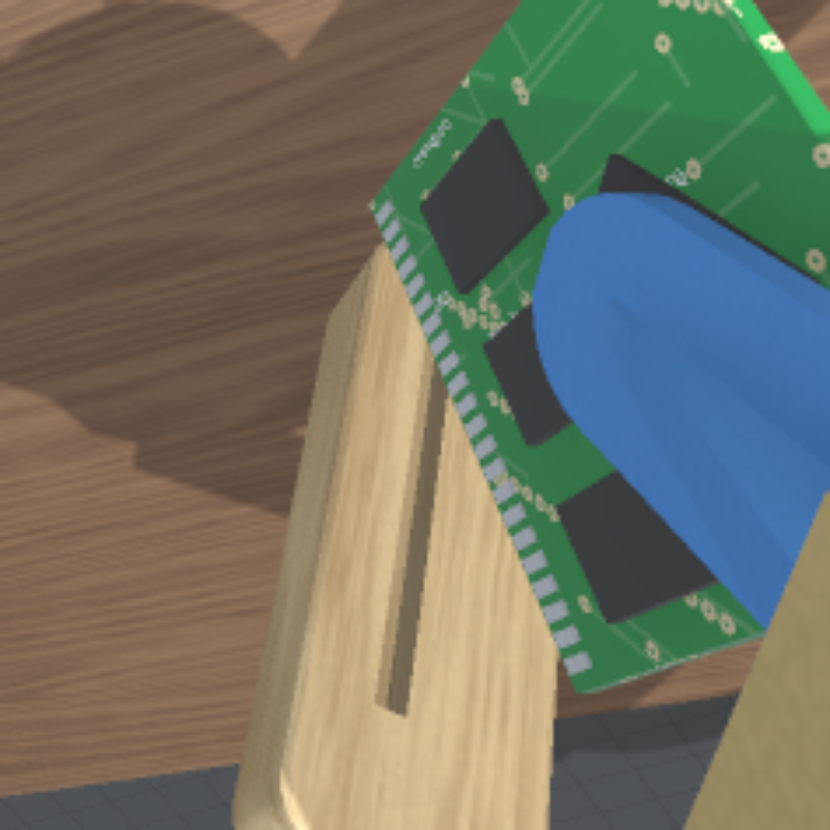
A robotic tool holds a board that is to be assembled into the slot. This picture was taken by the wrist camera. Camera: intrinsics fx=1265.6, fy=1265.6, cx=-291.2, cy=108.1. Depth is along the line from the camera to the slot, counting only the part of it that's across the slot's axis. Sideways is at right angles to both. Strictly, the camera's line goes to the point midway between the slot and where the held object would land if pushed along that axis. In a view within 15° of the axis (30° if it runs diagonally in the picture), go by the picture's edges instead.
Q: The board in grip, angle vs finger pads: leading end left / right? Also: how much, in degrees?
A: 3 degrees right

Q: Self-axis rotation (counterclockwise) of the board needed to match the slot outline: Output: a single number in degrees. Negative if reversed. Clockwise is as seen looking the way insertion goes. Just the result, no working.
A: -30

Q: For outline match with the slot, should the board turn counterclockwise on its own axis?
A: no

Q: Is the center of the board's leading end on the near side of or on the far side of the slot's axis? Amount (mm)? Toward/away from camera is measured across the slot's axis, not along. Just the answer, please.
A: 3 mm to the near side

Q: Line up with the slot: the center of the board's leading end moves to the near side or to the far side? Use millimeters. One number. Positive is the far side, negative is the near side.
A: 3

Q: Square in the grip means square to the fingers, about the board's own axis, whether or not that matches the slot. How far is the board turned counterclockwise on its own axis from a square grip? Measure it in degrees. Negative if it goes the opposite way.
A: 5

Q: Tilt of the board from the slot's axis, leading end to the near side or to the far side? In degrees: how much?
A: 4 degrees to the far side

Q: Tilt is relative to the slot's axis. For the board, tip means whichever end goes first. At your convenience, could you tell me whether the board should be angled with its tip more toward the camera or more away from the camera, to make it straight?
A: Toward

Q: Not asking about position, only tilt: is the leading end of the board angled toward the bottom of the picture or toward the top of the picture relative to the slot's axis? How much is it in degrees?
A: 3 degrees up

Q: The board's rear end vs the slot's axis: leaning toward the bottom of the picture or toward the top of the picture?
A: down

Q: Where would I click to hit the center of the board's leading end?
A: x=469, y=422

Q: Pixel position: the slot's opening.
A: x=420, y=489

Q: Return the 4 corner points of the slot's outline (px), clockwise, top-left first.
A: x=431, y=302, x=458, y=312, x=406, y=718, x=374, y=704

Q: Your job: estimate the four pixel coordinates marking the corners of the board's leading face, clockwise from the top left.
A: x=370, y=209, x=385, y=207, x=593, y=687, x=573, y=689

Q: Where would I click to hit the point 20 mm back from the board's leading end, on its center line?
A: x=578, y=334

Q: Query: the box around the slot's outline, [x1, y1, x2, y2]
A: [374, 302, 458, 718]

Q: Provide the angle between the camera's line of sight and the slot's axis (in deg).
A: 34

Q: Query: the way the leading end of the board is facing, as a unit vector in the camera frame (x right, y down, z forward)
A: [0.07, 0.55, 0.83]

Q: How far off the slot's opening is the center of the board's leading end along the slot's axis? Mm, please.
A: 19 mm

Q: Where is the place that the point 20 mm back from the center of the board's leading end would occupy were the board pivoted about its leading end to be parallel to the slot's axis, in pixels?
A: x=577, y=314

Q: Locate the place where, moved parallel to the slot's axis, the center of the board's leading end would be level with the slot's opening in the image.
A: x=391, y=501

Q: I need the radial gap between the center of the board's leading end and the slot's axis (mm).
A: 4
